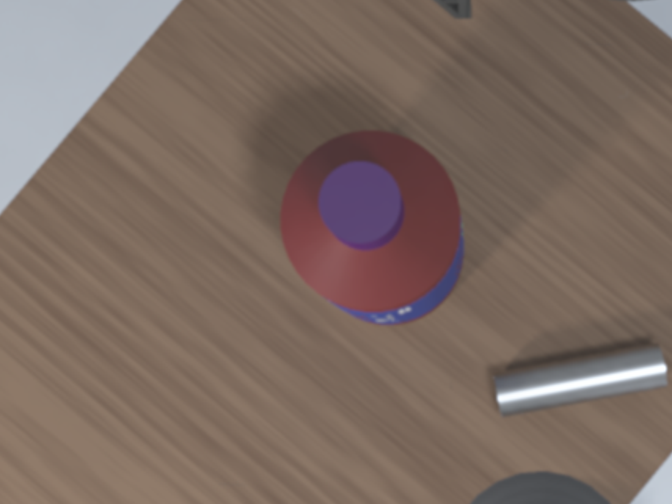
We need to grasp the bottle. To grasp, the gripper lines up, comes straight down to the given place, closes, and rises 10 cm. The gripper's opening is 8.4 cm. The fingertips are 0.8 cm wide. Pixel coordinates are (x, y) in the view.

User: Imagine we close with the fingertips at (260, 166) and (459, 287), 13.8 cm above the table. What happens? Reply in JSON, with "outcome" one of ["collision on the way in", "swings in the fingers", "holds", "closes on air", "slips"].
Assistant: {"outcome": "holds"}
